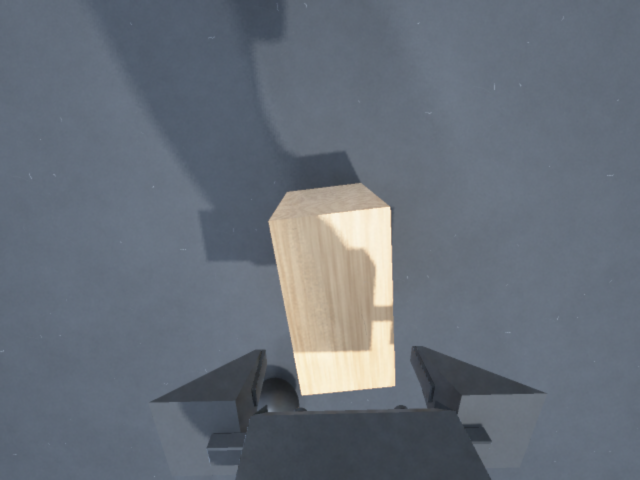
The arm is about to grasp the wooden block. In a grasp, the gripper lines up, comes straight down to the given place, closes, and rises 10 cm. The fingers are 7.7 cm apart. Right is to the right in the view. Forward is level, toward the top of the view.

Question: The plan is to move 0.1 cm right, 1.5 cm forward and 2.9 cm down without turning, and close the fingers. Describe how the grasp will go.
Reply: It's held firmly, and lifts cleanly.

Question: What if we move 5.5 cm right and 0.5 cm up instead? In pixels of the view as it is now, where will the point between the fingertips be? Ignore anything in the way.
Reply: [444, 360]

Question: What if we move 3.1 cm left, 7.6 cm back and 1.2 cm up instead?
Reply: [284, 472]

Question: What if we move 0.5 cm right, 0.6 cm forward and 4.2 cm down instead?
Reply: [341, 300]

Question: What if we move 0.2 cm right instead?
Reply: [342, 354]

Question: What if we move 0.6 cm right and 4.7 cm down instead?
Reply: [341, 304]

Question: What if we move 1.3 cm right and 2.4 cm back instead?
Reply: [360, 388]
